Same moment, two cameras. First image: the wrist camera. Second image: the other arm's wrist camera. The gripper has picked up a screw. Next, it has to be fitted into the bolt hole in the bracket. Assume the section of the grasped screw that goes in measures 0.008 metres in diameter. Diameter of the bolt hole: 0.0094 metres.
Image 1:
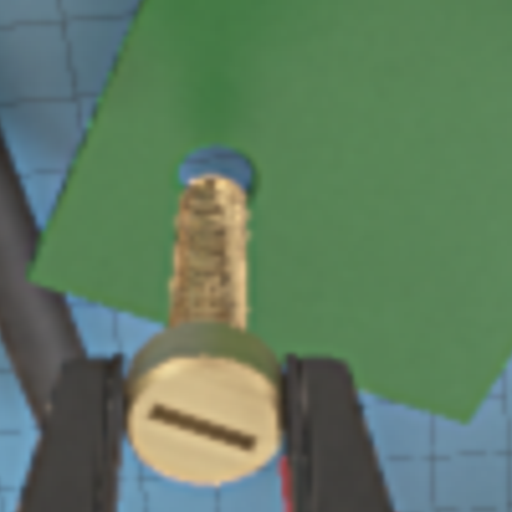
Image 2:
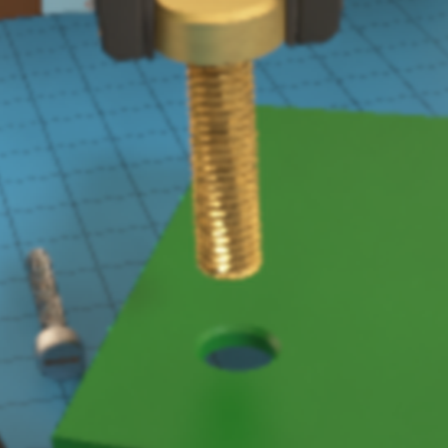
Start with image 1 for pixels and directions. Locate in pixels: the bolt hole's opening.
(215, 182)
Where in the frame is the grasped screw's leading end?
(212, 203)
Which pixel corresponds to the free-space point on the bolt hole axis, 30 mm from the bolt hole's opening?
(213, 336)
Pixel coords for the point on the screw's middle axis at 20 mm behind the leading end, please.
(208, 310)
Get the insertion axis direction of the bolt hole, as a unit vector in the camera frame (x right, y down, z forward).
[0.01, -0.45, 0.89]
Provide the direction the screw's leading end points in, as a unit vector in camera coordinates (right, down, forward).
[0.03, -0.45, 0.89]
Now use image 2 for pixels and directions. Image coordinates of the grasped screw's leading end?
(228, 264)
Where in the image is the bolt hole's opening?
(237, 347)
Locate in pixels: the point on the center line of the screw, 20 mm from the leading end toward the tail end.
(222, 124)
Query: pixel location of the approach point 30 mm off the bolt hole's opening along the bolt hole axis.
(231, 138)
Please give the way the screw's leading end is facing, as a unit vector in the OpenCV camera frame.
[0.15, 0.88, 0.45]
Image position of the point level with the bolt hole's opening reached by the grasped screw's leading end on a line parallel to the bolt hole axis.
(230, 332)
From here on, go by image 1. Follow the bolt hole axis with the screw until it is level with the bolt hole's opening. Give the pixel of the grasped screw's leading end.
(213, 157)
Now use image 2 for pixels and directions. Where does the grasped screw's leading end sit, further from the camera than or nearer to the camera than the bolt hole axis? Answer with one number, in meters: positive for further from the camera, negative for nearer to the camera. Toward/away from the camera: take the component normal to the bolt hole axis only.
+0.003
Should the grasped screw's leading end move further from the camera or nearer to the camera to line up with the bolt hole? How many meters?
0.003 m nearer
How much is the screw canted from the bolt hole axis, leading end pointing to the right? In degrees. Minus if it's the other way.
+1
